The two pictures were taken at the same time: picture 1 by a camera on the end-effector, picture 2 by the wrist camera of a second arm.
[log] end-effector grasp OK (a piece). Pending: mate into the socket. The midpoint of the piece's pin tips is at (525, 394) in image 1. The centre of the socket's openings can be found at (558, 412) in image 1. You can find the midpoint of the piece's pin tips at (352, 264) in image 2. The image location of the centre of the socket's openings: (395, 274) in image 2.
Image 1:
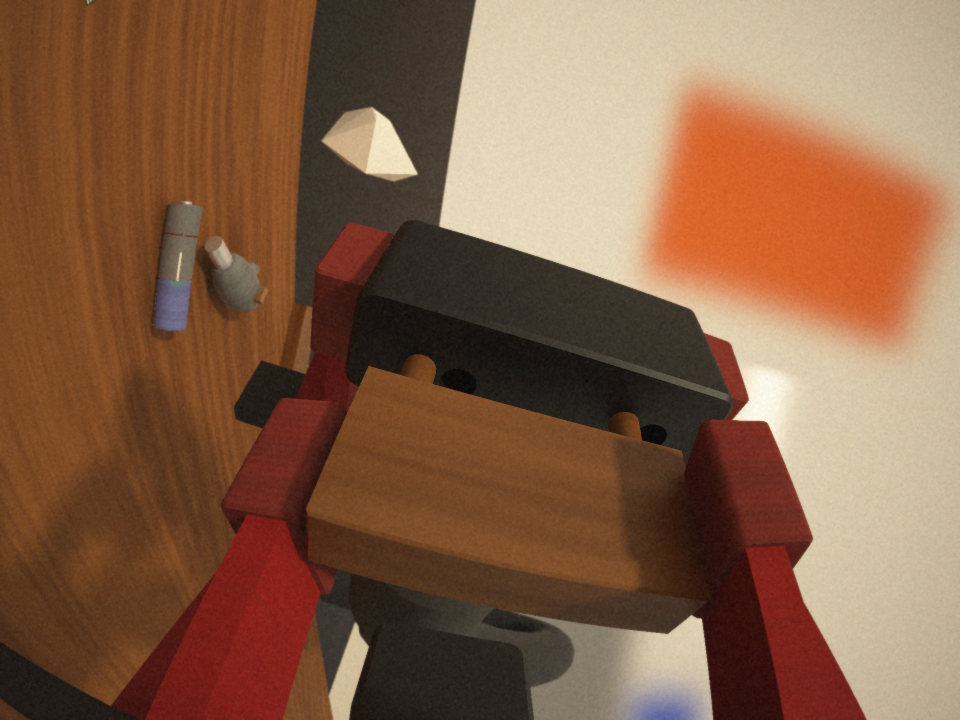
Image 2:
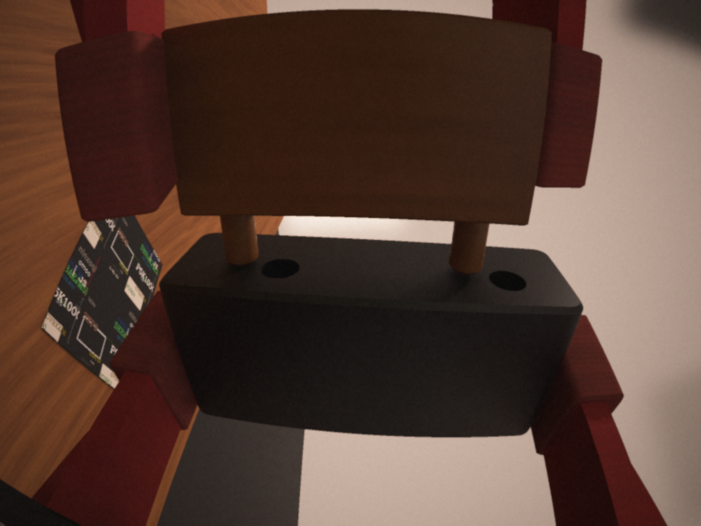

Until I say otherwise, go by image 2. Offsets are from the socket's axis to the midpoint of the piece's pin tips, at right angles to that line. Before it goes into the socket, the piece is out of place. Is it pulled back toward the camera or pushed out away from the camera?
Pushed out
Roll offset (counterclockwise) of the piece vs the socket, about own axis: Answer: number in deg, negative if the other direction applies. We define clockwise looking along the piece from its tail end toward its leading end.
1.0
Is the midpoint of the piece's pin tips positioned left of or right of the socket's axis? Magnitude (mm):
6.4 mm left
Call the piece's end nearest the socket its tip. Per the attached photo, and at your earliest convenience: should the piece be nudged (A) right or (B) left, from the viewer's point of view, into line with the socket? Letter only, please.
A
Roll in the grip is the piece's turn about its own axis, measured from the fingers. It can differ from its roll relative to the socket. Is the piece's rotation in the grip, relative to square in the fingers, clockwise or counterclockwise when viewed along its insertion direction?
Clockwise
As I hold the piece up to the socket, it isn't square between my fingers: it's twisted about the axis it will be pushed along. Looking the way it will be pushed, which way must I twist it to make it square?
Counterclockwise
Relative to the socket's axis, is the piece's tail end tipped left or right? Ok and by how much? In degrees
0.6° left
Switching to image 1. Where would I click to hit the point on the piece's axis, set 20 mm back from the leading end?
(518, 492)
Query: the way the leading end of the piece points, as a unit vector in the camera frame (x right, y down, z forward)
[0.11, -0.58, 0.81]
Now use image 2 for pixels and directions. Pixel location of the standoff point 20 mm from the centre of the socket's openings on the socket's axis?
(405, 134)
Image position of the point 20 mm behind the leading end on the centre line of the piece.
(352, 127)
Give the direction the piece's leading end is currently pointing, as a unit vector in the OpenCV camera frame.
[0.00, 0.88, 0.48]
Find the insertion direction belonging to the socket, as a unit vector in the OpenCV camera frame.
[-0.01, 0.88, 0.48]
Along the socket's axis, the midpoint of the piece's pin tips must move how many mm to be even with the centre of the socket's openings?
0.3 mm
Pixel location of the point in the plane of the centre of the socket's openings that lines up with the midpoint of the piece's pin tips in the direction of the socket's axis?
(352, 266)
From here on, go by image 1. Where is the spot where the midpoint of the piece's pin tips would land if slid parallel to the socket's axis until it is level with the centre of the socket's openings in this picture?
(525, 393)
